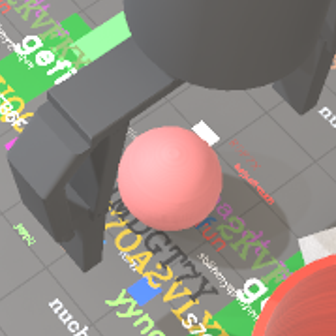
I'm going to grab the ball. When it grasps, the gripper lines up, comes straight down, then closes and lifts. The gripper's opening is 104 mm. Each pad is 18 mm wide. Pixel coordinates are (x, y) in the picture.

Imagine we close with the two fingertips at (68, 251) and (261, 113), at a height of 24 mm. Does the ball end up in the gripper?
Yes
